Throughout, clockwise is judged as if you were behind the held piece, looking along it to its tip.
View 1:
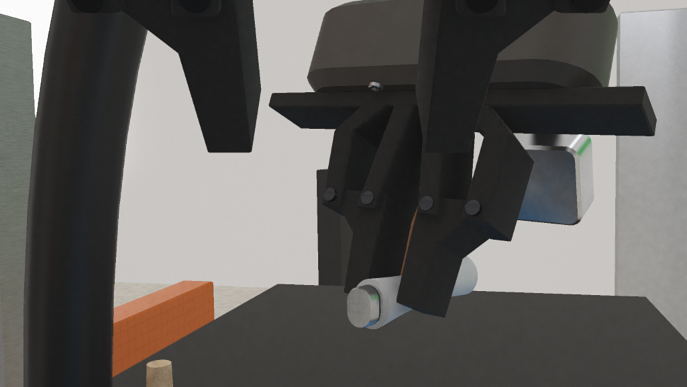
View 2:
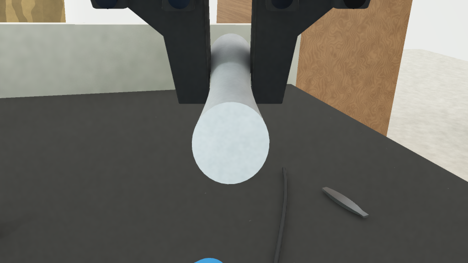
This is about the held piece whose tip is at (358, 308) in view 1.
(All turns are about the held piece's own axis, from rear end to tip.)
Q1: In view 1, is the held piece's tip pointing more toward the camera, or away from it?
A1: toward
